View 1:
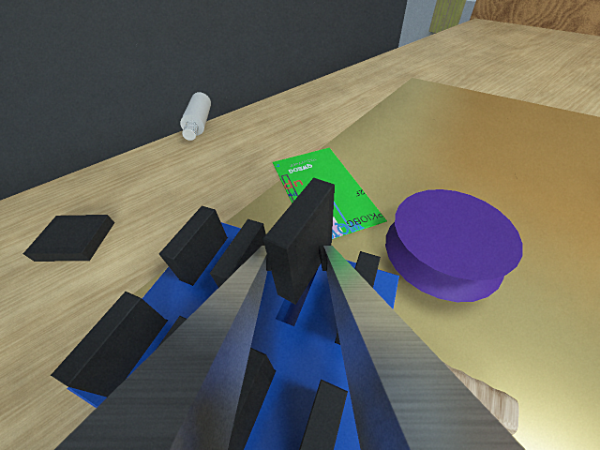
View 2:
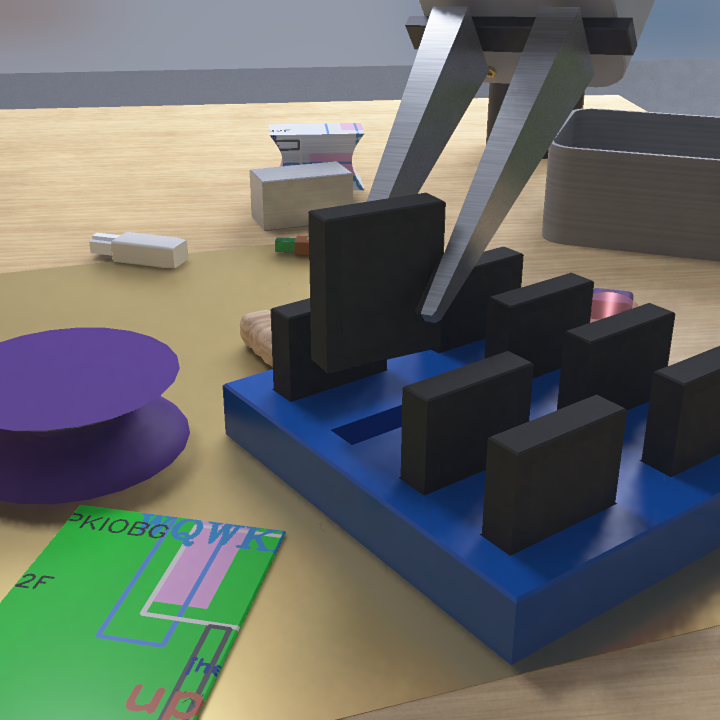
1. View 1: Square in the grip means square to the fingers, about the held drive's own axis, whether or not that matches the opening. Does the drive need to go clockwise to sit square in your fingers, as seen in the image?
No
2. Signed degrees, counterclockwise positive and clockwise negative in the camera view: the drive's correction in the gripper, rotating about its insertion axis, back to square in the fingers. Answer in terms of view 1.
30.6°
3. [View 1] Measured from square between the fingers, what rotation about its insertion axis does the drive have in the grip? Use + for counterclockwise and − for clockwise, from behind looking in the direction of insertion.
-30.6°
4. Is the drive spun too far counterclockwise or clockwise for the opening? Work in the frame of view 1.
Clockwise
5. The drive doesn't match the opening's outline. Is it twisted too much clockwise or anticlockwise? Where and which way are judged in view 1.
clockwise
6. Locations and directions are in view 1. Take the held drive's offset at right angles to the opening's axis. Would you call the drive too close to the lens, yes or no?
No
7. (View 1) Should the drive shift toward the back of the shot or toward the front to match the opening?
Toward the front
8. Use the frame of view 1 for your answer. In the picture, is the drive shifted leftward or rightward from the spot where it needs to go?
It's shifted rightward.
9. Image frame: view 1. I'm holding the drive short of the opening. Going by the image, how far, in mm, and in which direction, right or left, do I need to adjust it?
5.9 mm, left
